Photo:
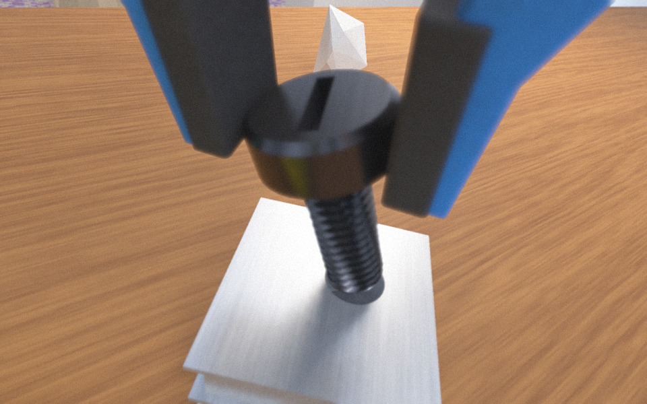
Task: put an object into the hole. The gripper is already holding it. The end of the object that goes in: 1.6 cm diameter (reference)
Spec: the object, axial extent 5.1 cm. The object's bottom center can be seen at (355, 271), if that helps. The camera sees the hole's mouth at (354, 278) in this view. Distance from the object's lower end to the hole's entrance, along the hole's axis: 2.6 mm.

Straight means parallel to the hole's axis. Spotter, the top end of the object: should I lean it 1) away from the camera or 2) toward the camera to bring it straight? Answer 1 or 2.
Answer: 1

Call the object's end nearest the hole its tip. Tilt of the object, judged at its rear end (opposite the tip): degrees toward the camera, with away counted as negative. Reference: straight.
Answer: 8°

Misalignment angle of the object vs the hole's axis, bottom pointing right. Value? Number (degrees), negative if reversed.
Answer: 19

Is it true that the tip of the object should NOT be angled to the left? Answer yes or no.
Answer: no

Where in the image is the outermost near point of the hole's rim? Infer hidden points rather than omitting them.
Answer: (347, 302)

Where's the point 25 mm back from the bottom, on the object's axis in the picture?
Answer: (340, 204)

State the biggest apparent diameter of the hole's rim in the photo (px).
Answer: 62

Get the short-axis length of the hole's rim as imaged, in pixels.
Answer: 47

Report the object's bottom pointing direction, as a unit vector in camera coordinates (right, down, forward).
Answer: [0.19, 0.73, 0.65]

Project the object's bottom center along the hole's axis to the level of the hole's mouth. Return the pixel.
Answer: (353, 277)
